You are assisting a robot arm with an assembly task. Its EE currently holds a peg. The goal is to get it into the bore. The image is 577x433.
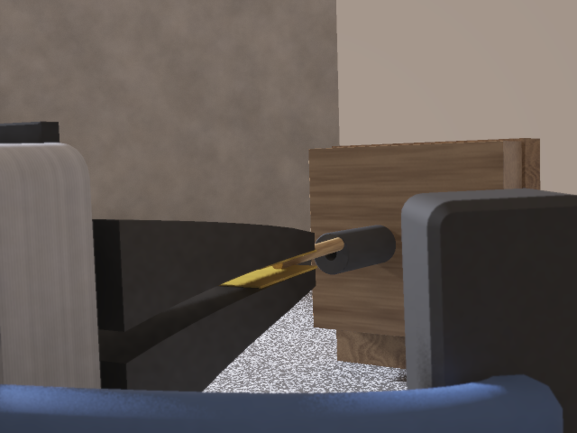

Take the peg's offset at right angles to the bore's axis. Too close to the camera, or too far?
Too close.
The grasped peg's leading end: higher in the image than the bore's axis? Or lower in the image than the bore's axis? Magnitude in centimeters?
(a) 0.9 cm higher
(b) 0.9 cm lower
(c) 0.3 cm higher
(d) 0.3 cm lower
c
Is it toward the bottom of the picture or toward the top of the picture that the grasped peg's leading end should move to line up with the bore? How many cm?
Down, 0.3 cm
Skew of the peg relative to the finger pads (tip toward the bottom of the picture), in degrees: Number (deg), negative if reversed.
-2.3
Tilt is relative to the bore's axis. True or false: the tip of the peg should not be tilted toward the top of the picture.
True
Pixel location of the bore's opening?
[330, 253]
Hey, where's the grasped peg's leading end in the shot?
[338, 244]
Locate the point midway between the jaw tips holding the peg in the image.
[294, 257]
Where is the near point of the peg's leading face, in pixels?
[343, 243]
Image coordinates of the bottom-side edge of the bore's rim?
[331, 260]
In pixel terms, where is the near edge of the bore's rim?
[336, 252]
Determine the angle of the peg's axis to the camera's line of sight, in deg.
32.8 deg
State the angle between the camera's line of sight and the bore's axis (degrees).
31.8 deg
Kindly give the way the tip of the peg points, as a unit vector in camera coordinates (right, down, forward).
[0.57, -0.13, 0.81]
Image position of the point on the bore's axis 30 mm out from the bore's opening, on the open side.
[286, 262]
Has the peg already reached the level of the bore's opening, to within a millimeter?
Yes
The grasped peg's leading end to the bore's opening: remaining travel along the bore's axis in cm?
0.0 cm
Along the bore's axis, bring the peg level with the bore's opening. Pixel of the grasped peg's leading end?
[338, 244]
